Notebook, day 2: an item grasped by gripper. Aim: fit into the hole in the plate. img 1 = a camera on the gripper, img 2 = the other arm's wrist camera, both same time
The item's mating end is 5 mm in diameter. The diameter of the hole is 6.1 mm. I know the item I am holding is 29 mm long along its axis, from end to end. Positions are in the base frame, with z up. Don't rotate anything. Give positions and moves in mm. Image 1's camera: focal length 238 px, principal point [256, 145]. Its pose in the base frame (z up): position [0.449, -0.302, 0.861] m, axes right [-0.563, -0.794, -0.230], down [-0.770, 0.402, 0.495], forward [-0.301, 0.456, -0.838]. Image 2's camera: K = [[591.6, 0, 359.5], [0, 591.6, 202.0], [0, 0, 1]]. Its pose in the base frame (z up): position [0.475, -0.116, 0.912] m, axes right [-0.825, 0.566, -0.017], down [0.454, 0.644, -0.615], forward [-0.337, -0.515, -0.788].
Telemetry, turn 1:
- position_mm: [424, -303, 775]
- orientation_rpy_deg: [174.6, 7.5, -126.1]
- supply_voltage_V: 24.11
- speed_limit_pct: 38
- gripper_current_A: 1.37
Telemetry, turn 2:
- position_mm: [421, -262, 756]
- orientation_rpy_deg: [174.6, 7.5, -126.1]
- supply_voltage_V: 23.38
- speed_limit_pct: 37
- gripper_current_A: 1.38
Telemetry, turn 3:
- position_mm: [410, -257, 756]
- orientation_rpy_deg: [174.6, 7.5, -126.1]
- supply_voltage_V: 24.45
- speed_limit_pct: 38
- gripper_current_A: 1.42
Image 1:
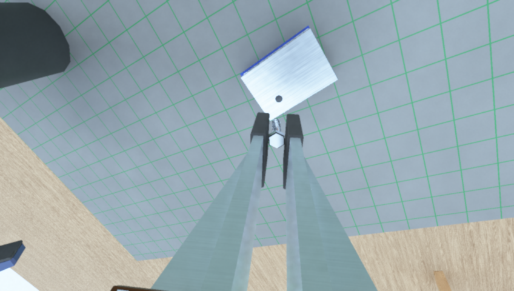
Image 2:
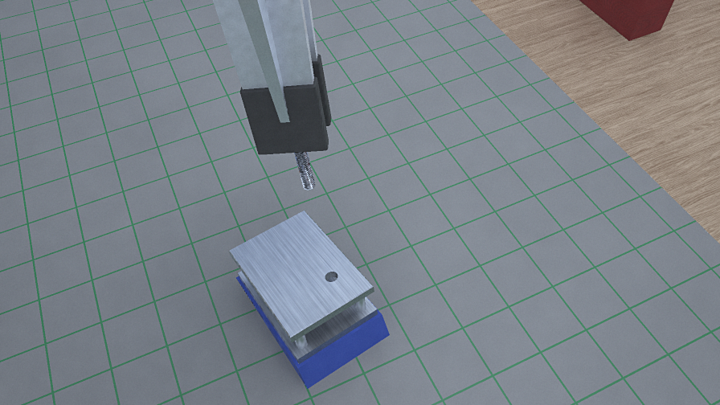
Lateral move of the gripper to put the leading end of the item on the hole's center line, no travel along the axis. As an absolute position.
[409, -257, 756]
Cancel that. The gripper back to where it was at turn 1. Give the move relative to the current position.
[14, -46, 19]
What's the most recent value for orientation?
[174.6, 7.5, -126.1]
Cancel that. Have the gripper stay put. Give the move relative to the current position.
[0, 0, 0]
